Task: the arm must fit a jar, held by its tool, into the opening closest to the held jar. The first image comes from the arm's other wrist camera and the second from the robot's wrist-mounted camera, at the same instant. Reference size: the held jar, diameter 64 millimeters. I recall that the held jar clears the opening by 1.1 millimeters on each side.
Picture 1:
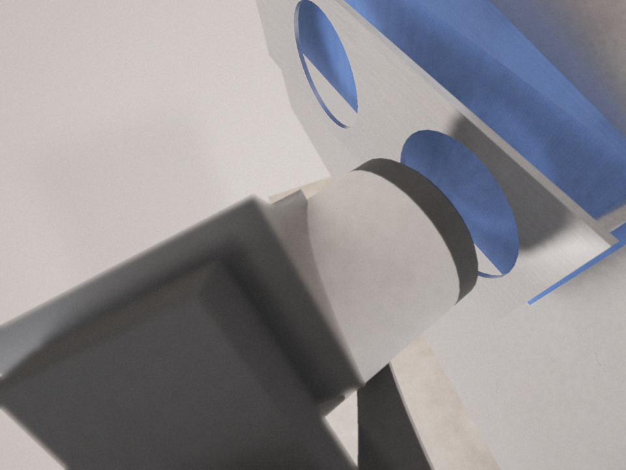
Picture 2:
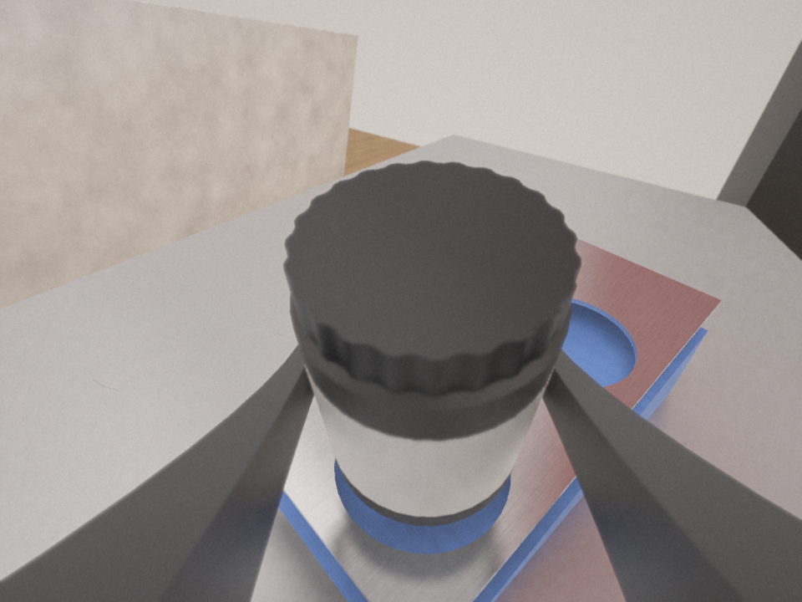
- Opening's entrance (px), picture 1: (449, 206)
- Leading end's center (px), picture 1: (411, 228)
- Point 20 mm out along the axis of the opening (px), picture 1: (408, 230)
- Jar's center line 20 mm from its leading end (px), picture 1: (374, 255)
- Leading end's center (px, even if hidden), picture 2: (424, 430)
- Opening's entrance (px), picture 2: (422, 461)
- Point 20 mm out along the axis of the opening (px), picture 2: (424, 429)
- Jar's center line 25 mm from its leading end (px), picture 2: (425, 394)
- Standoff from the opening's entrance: 1.8 cm
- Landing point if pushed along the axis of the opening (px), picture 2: (422, 459)
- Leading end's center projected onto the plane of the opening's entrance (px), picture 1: (448, 206)
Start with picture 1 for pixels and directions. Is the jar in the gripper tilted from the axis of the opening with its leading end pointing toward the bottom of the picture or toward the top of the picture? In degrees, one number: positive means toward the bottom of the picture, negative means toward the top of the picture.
-6
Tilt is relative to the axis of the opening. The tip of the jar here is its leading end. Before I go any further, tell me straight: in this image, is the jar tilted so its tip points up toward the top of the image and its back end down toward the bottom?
Yes
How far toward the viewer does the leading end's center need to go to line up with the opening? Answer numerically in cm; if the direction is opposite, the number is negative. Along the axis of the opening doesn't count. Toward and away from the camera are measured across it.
0.1
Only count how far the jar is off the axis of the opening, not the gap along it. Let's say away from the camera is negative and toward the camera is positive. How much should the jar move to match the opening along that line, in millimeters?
+1 mm
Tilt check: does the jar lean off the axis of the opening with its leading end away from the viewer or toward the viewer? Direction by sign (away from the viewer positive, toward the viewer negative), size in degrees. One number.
8
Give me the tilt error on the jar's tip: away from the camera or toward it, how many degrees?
Away from the camera, 8°
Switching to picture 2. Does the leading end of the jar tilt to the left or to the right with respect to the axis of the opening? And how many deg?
1° right
